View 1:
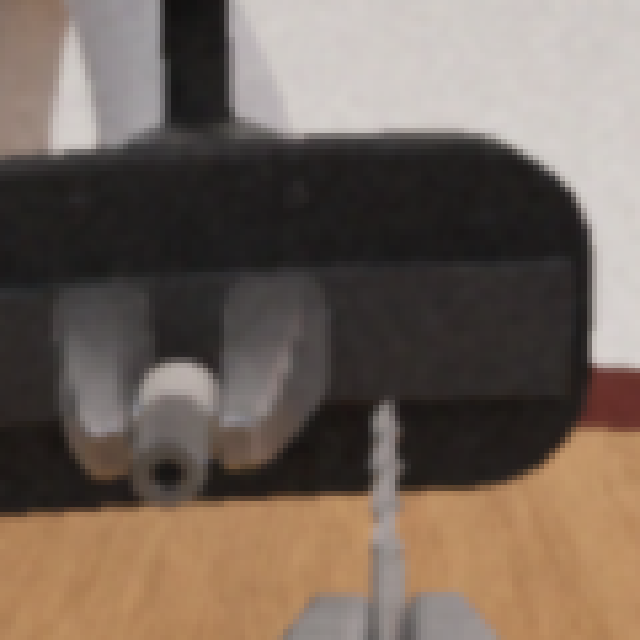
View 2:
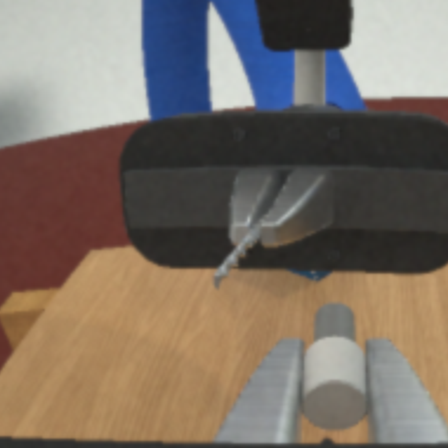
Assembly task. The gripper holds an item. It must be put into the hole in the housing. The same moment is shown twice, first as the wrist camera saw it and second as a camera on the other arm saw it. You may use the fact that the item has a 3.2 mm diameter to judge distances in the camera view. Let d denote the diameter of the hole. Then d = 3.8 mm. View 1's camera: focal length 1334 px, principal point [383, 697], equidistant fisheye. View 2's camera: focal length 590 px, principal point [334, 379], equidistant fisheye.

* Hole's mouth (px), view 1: [167, 475]
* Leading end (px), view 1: [386, 414]
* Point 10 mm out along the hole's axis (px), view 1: [162, 507]
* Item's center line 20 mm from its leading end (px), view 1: [387, 503]
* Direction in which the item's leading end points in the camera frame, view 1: [0.00, -0.62, 0.78]
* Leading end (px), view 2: [216, 282]
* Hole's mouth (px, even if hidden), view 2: [334, 319]
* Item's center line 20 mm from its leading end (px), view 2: [238, 254]
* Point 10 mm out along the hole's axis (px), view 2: [334, 295]
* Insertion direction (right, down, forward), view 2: [0.00, 0.61, -0.79]
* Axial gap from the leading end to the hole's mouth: 4 mm
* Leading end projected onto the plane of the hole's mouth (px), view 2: [213, 290]
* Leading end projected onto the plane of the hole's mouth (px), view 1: [383, 405]
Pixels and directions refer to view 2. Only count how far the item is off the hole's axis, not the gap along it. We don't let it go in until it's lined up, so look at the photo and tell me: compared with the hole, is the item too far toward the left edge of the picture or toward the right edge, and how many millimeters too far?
Toward the left edge, 26 mm
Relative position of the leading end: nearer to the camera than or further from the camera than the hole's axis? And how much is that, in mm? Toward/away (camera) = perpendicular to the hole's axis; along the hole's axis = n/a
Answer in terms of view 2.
2 mm nearer
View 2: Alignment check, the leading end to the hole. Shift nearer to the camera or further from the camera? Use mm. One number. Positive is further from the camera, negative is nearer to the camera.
2
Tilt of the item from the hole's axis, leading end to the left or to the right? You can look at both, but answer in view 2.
Left
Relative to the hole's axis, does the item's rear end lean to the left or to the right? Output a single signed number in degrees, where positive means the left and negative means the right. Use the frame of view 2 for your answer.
-7
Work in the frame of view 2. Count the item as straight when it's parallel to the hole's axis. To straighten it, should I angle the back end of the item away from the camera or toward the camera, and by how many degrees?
Toward the camera, 7 degrees
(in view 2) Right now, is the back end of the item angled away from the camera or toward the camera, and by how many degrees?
Away from the camera, 7 degrees
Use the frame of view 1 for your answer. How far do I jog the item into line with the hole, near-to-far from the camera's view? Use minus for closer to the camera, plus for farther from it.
+7 mm
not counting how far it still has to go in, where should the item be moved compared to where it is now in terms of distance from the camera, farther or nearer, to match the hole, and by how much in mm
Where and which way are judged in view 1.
farther, 7 mm
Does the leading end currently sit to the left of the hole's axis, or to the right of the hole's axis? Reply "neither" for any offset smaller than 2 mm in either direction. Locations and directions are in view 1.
Right
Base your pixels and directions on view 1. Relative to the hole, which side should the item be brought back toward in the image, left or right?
Left
